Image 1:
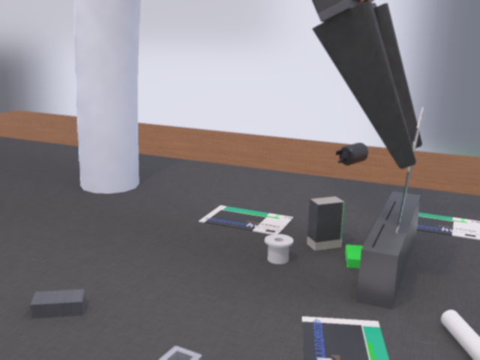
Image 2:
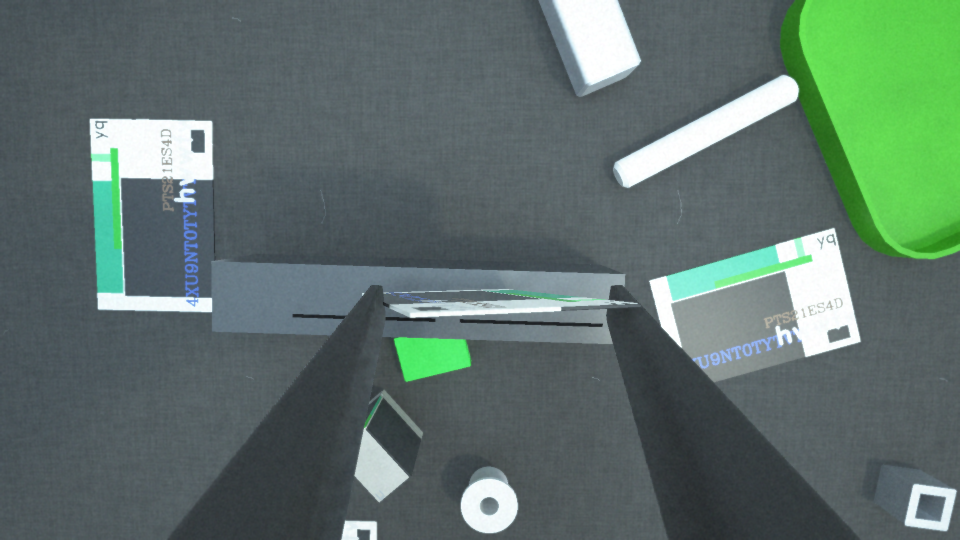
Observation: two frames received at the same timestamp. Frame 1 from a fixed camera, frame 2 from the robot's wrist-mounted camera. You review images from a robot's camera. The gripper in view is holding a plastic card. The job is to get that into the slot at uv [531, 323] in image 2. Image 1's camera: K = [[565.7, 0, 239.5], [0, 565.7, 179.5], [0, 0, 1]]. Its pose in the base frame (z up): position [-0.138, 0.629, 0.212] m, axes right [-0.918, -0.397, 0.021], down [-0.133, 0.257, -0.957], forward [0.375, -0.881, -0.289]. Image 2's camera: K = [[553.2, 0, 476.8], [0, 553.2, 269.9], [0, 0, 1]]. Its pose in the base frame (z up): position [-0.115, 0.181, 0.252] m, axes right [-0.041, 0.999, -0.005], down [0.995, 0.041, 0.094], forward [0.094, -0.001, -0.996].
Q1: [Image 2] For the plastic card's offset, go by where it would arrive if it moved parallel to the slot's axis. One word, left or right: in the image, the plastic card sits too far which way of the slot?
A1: left
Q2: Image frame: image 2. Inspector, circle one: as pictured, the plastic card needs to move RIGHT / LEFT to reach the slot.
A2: Right
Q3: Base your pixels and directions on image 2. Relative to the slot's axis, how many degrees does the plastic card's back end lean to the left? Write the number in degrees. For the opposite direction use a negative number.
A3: -18
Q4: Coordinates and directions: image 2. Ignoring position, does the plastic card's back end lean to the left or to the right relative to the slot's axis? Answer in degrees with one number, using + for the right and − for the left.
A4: 18
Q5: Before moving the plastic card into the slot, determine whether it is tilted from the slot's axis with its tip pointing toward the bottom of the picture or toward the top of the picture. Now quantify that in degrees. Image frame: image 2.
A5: Down, 5 degrees
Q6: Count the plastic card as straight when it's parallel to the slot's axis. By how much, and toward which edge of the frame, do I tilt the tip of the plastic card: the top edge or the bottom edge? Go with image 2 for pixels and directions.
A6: 5° toward the top edge
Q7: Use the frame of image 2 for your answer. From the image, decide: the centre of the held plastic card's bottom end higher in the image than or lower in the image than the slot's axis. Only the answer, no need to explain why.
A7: Higher
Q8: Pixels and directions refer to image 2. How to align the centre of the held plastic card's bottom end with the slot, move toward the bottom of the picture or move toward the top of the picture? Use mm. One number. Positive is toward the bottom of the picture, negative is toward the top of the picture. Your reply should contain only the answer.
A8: 13
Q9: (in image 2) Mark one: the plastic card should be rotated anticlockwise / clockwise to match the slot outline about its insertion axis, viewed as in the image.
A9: clockwise
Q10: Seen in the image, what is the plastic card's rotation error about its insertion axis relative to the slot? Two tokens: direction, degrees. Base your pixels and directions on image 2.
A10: anticlockwise 2
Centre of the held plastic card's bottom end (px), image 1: [401, 213]
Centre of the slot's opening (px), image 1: [378, 235]
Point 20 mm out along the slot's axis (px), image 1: [381, 211]
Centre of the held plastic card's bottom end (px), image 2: [437, 292]
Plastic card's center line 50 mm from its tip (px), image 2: [480, 300]
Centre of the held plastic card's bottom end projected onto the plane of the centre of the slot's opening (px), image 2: [438, 289]
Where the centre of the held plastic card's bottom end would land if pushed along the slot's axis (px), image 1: [400, 222]
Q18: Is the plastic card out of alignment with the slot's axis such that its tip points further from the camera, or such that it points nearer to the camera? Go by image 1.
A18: Further
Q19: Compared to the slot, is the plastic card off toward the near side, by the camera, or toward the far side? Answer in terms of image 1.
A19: Toward the far side, 34 mm.
